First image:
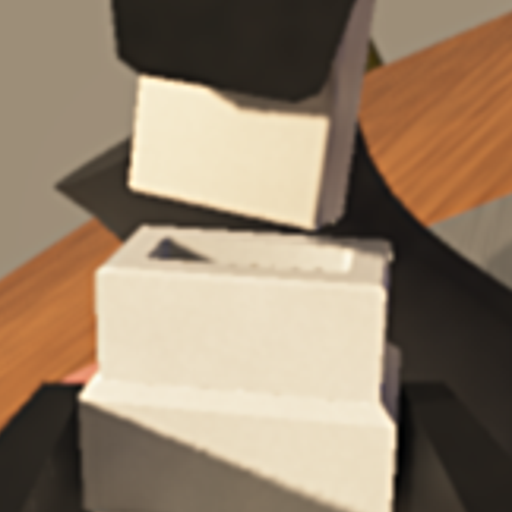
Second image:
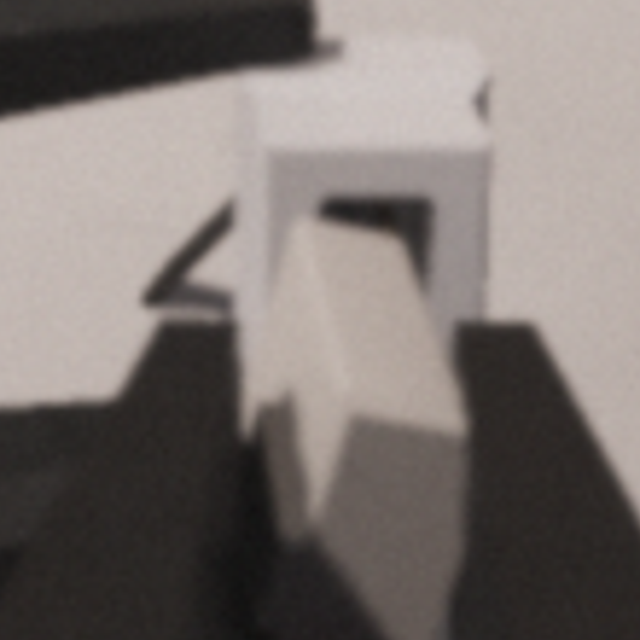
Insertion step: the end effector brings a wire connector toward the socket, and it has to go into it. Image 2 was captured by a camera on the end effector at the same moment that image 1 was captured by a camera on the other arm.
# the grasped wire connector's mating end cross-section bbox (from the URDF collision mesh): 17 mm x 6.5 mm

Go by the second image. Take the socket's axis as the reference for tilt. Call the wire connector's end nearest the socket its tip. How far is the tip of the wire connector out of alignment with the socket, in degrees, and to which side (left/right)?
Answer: 3 degrees, left
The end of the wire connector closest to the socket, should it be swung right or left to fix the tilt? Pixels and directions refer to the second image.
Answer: It should be swung right.
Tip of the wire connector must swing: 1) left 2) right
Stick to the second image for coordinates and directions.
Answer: 2
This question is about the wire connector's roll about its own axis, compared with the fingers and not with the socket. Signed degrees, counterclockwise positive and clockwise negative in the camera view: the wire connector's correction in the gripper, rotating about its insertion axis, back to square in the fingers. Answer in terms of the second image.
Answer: 16°
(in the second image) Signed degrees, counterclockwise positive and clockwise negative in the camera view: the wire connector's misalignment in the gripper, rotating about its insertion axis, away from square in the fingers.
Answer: -16°
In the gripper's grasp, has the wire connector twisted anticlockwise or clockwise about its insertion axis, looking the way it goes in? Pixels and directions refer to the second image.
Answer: Clockwise
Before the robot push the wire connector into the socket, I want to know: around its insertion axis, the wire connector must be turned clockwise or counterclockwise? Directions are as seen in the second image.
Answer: Counterclockwise
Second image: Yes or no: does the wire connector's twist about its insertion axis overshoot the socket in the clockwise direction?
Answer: Yes
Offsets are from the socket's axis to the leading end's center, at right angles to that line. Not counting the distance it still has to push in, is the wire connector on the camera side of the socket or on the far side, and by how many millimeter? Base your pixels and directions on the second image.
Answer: On the camera side, 1.4 mm.
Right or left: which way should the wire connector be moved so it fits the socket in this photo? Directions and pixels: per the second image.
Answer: right
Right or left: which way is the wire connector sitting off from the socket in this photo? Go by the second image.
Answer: left
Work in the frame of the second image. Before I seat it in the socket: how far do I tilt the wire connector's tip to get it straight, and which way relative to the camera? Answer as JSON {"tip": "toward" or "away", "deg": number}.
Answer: {"tip": "away", "deg": 7}
